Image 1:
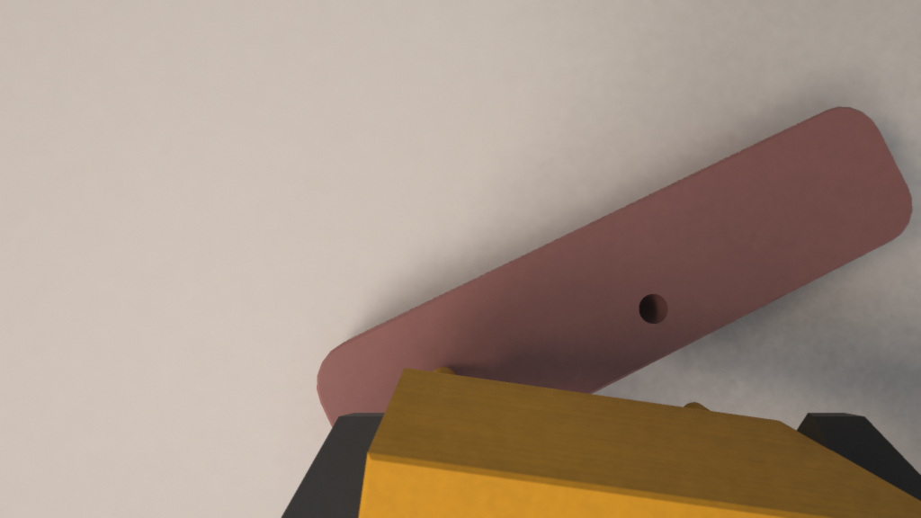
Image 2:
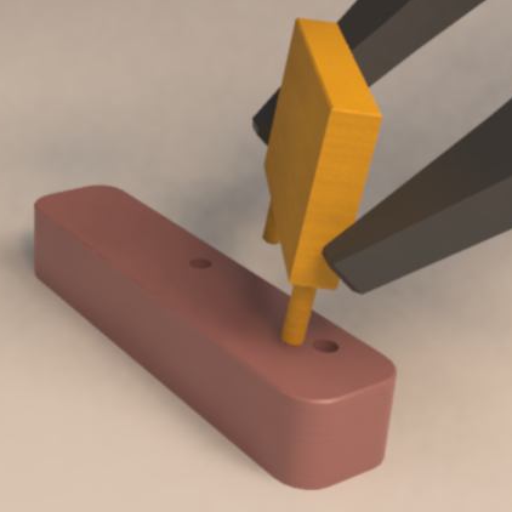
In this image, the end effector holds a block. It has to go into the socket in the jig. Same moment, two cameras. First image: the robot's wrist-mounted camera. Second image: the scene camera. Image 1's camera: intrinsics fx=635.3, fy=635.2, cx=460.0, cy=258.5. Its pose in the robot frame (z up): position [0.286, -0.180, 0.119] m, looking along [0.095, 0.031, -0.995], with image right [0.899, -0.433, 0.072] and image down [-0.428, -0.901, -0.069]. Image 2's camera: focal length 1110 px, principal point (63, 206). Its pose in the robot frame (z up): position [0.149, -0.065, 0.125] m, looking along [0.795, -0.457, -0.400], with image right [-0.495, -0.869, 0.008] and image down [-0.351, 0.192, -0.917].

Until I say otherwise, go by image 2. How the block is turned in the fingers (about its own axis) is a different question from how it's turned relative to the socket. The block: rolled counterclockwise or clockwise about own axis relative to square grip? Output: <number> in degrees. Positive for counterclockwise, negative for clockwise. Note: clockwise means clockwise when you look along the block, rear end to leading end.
-8

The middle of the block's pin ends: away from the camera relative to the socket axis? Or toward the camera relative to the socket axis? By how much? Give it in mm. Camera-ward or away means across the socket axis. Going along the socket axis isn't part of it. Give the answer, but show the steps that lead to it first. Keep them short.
Image 2: leading end at (280, 287), socket at (258, 301)
Image 1: leading end at (567, 397), socket at (545, 362)
Let g be the gap along the axis, d the offset away from image 2's camera, and s the offset to the right in image 2
s ≈ 4.1 mm
In image 2 it looks 3.4 mm out along the axis: 0.88 g + 0.47 d = 3.4
In image 1 it looks 5.2 mm out along the axis: 0.22 g + 0.96 d + 0.14 s = 5.2
Solving: g = 1.5 mm, d = 4.5 mm
Final answer: away, 4.5 mm

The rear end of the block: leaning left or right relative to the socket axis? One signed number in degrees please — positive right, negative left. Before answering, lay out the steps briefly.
Leading end at (280, 287)
30 mm back along its center line: (312, 154)
If it were straight, that would be at (294, 149)
The difference has a component of 18.7 px right
At about 5.32 px/mm, that's 18.7 / 5.32 = 3.5 mm
Its rear end leans asin(3.5 / 30) = 7° that way, so its leading end points left
Final answer: 7

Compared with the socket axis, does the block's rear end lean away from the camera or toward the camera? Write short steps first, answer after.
Leading end at (280, 287)
30 mm back along its center line: (312, 154)
If it were straight, that would be at (294, 149)
The difference has a component of 2.2 px toward the camera
At about 1.8 px/mm, that's 2.2 / 1.8 = 1.2 mm
Its rear end leans asin(1.2 / 30) = 2° that way, so its leading end points away from the camera
Final answer: toward

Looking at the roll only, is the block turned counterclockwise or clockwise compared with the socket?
clockwise

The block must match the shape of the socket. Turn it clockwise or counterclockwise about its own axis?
counterclockwise
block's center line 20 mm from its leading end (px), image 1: (594, 436)
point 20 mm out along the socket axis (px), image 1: (577, 377)
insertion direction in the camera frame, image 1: [-0.07, 0.07, 0.99]
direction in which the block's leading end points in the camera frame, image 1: [0.00, -0.03, 1.00]
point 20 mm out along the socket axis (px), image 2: (266, 210)
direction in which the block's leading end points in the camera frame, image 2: [-0.11, 0.88, 0.46]
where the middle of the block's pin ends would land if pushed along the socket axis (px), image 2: (280, 293)
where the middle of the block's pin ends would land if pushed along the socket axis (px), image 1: (565, 395)
